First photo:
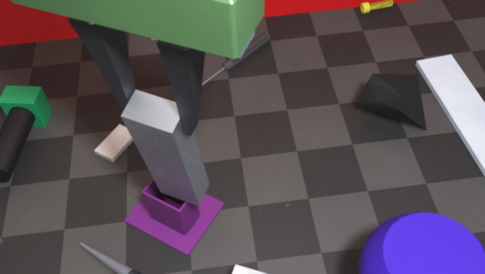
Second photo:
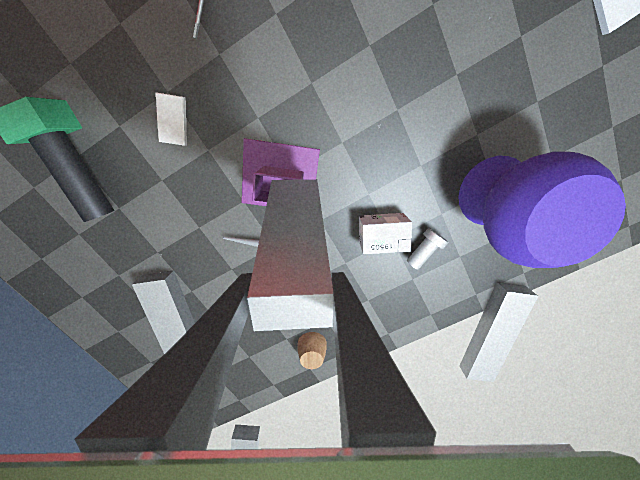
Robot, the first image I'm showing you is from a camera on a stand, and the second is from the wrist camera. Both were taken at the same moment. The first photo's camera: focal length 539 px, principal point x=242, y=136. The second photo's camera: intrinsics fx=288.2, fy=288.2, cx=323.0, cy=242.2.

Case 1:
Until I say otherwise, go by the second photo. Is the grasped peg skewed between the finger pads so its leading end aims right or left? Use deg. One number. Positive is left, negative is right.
3
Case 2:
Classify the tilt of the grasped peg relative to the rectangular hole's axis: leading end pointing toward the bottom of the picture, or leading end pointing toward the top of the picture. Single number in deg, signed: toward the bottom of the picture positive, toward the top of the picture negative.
-11
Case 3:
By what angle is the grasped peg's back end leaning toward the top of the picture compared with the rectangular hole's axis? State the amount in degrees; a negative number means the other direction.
-11
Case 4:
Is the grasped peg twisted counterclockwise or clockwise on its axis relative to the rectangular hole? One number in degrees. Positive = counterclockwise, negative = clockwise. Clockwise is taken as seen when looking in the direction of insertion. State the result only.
8
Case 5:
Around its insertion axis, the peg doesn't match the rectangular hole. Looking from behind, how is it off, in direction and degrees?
Counter-clockwise by 8°
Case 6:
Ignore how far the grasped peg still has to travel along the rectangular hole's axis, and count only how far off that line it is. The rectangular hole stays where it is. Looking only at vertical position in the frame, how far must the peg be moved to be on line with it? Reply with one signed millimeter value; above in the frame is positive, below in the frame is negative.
-1 mm
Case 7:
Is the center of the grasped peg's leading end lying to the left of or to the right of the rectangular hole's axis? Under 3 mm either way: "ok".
right
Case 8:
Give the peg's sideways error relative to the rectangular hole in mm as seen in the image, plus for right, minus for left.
+16 mm
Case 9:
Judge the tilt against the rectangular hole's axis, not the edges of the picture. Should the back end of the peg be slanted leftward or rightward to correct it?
It should be slanted leftward.
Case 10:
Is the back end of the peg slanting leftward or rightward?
It slants rightward.
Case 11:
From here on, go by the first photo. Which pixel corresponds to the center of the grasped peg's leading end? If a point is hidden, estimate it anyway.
x=185, y=188
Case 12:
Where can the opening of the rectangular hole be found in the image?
x=168, y=190
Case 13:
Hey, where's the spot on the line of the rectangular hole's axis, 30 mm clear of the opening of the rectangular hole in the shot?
x=163, y=169
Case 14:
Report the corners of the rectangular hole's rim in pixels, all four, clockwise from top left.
x=159, y=173, x=193, y=190, x=179, y=209, x=143, y=191
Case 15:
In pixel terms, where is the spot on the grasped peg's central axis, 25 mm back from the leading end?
x=180, y=175
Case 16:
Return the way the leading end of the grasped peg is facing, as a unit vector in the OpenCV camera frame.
[0.06, 0.46, 0.89]
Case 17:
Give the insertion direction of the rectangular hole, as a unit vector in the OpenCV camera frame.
[0.04, 0.63, 0.77]
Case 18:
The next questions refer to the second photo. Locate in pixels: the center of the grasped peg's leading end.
x=295, y=192
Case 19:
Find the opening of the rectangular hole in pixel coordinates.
x=276, y=190
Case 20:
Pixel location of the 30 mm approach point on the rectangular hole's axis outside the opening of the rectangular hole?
x=271, y=200
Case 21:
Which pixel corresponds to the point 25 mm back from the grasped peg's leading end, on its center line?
x=294, y=206
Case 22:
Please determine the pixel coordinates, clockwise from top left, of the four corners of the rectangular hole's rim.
x=255, y=174, x=299, y=180, x=297, y=206, x=254, y=200
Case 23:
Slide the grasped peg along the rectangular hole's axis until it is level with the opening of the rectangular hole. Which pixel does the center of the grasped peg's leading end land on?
x=296, y=189
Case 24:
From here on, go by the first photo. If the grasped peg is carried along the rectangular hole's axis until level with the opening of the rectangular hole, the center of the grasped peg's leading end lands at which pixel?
x=186, y=195
